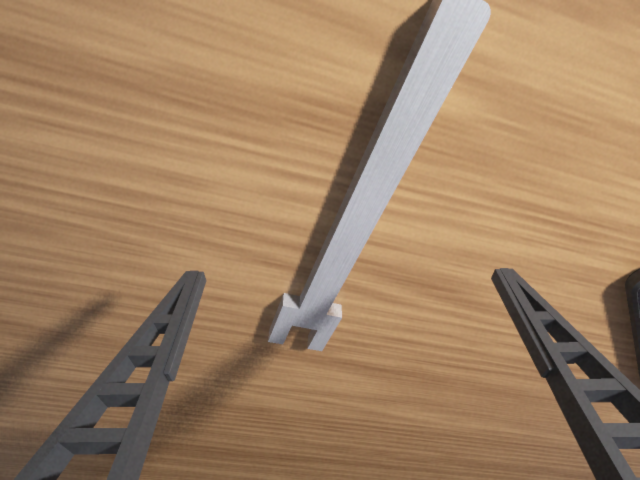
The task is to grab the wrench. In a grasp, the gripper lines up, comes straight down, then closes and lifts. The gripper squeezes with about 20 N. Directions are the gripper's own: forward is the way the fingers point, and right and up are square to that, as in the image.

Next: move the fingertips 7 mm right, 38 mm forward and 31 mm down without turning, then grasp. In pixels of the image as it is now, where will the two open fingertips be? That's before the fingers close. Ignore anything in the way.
(254, 261) and (456, 260)

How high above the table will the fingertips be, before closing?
6 mm

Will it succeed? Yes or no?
Yes

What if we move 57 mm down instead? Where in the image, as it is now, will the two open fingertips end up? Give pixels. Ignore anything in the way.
(233, 365) and (451, 363)

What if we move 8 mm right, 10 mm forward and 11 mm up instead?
(231, 229) and (516, 227)

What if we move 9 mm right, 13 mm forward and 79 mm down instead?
(263, 364) and (451, 362)
